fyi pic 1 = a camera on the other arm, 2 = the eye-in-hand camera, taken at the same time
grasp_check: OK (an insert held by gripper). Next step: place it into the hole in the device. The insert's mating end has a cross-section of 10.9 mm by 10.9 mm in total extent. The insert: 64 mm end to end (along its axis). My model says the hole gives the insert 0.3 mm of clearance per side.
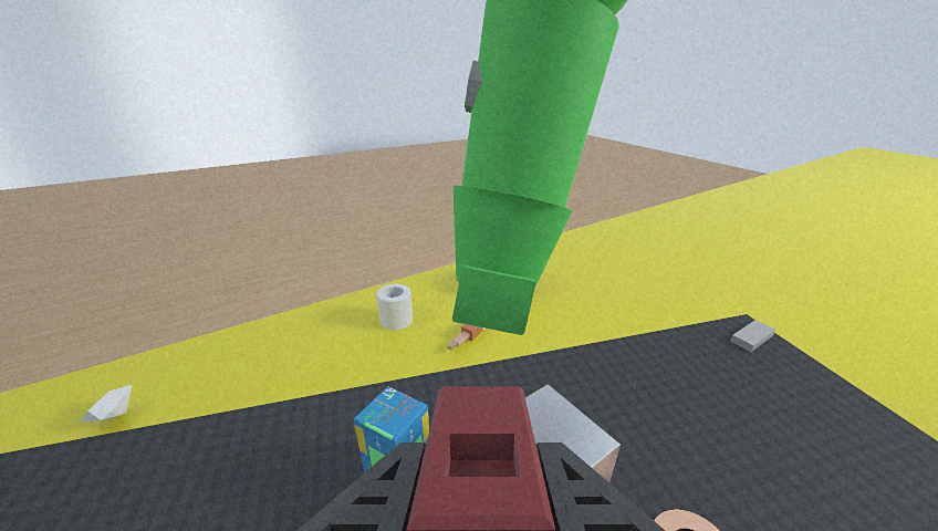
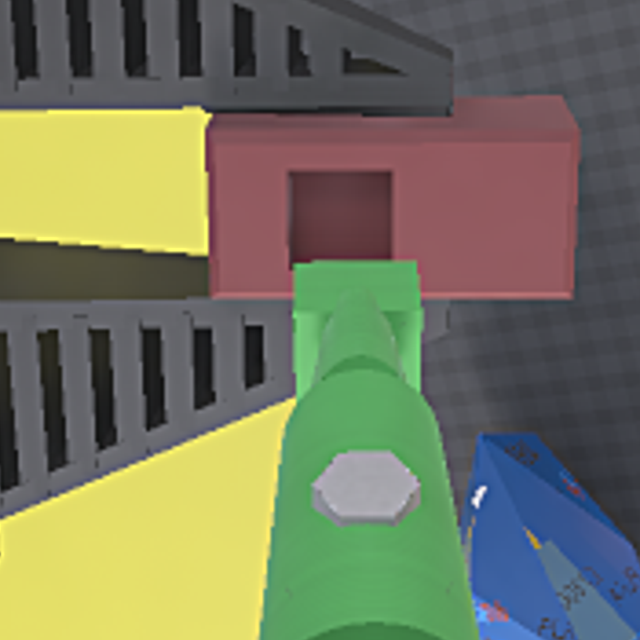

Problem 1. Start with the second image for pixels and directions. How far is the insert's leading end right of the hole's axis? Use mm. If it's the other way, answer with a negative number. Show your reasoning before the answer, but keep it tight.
Tip at [355, 309], hole at [340, 220]
Gap along the axis ≈ 22.2 mm
Pushed straight in, it lands at [358, 227]
Its miss has a component of 18.6 px right
Scale that way ≈ 9.25 px/mm
Offset = 18.6 / 9.25 = 2.0 mm
Answer: +2.0

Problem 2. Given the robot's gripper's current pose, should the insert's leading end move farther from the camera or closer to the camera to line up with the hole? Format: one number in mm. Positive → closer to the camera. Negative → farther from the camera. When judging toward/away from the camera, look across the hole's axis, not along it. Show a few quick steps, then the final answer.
The second image: tip at [355, 309], hole at [340, 220]
The first image: tip at [487, 319], hole at [482, 453]
Let g be the gap along the axis, d the offset away from the second image's camera, and s the offset to the right in the second image
s ≈ 2.0 mm
In the second image it looks 8.0 mm out along the axis: 0.33 g + 0.94 d - 0.02 s = 8.0
In the first image it looks 19.5 mm out along the axis: 0.83 g - 0.03 d + 0.56 s = 19.5
Solving: g = 22.2 mm, d = 0.8 mm
Answer: +0.8

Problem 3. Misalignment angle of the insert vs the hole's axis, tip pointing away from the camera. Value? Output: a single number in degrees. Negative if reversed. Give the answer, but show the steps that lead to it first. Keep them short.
Tip at [355, 309]
30 mm back along its center line: [365, 549]
If it were straight, that would be at [349, 478]
The difference has a component of 74.1 px farther from the camera
At about 12.4 px/mm, that's 74.1 / 12.4 = 6.0 mm
Its rear end leans asin(6.0 / 30) = 12° that way, so its tip points closer to the camera
Answer: -12

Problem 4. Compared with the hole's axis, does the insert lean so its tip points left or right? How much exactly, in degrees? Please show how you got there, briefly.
Tip at [355, 309]
30 mm back along its center line: [365, 549]
If it were straight, that would be at [349, 478]
The difference has a component of 19.6 px right
At about 14.06 px/mm, that's 19.6 / 14.06 = 1.4 mm
Its rear end leans asin(1.4 / 30) = 3° that way, so its tip points left
Answer: 3° left
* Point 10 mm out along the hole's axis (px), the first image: [482, 396]
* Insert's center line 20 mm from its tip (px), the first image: [513, 194]
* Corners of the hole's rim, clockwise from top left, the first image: [450, 433], [514, 433], [520, 476], [444, 476]
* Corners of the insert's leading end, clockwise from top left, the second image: [298, 262], [412, 260], [411, 353], [301, 355]
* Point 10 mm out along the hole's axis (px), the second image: [338, 253]
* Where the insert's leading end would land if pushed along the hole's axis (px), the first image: [486, 446]

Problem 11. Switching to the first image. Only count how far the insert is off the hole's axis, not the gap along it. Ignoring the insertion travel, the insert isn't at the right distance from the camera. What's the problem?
It's too far from the camera.

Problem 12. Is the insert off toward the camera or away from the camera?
away from the camera

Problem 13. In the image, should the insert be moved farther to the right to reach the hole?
No

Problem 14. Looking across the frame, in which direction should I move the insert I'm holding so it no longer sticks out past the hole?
To the left.
